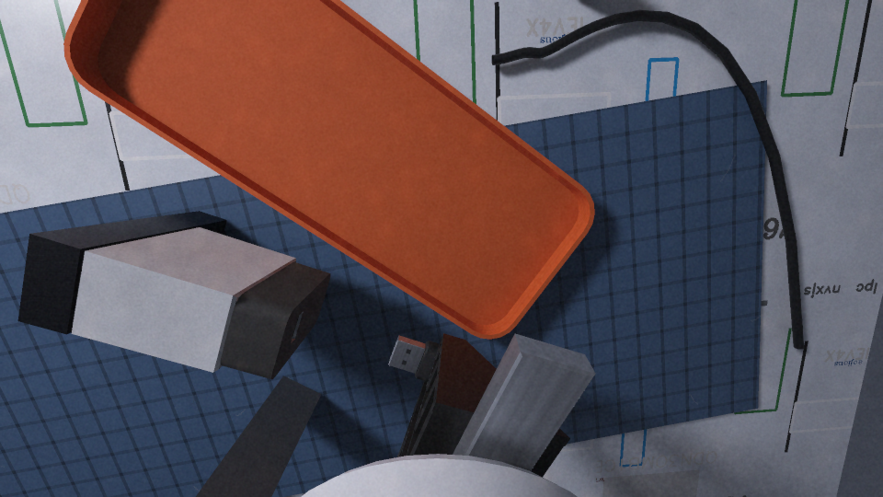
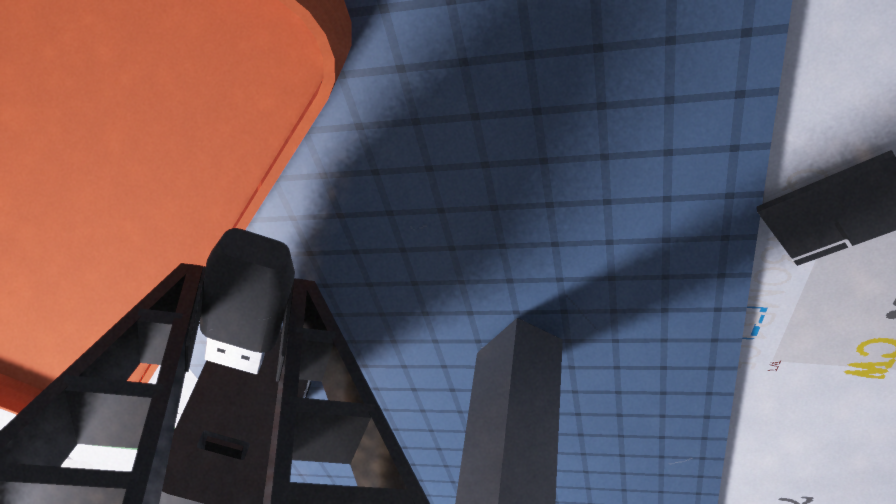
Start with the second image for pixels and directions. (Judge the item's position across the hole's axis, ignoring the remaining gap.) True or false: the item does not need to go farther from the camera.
True
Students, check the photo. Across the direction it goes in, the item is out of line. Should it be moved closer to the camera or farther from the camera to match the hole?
Closer
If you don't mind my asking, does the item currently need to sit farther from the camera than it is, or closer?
closer
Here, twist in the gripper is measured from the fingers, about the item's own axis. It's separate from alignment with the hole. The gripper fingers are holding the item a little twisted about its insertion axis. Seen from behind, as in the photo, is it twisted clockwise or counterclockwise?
Clockwise
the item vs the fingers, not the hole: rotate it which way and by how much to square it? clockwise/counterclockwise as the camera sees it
counterclockwise, 10.7°
